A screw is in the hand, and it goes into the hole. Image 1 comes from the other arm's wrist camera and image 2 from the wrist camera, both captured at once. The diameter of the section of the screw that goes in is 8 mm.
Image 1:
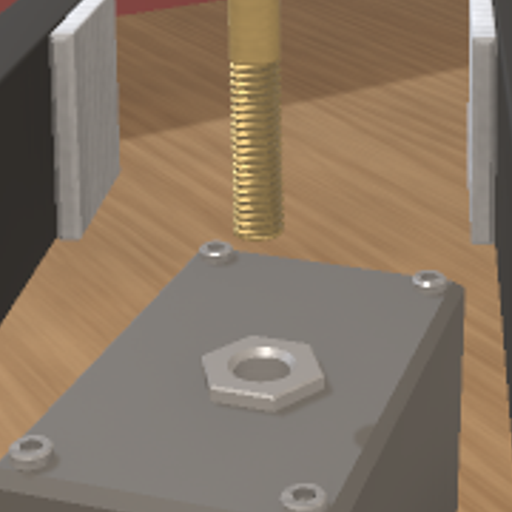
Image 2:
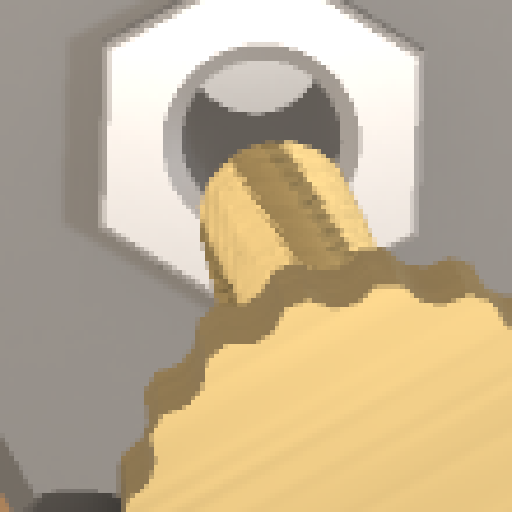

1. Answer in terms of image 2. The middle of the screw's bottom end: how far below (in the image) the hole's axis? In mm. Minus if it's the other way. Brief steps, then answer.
Tip at (276, 217), hole at (261, 142)
Gap along the axis ≈ 22.0 mm
Pushed straight in, it lands at (270, 133)
Its miss has a component of 8.3 px up in the image
Scale that way ≈ 17.96 px/mm
Offset = 8.3 / 17.96 = 0.5 mm
Answer: -0.5

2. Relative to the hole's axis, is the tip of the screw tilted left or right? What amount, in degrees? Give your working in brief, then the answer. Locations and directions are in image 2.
Tip at (276, 217)
30 mm back along its center line: (332, 381)
If it were straight, that would be at (288, 368)
The difference has a component of 44.8 px right
At about 24.11 px/mm, that's 44.8 / 24.11 = 1.9 mm
Its back end leans asin(1.9 / 30) = 4° that way, so its tip points left
Answer: 4° left

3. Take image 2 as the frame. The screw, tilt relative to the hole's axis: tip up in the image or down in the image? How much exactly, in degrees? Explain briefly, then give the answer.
Tip at (276, 217)
30 mm back along its center line: (332, 381)
If it were straight, that would be at (288, 368)
The difference has a component of 13.2 px down in the image
At about 23.71 px/mm, that's 13.2 / 23.71 = 0.6 mm
Its back end leans asin(0.6 / 30) = 1° that way, so its tip points up in the image
Answer: 1° up

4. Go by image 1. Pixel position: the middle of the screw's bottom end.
(258, 232)

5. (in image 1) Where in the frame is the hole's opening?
(262, 364)

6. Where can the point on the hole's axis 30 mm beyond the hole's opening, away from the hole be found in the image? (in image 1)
(263, 183)

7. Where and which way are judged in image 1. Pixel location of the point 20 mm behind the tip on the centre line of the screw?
(256, 106)

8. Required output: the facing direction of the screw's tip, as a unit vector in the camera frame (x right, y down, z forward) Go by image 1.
[0.01, 0.99, 0.15]

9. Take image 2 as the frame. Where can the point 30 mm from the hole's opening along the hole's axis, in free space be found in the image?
(269, 262)

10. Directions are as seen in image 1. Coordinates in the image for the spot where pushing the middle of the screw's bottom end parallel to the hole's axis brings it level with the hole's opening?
(257, 364)
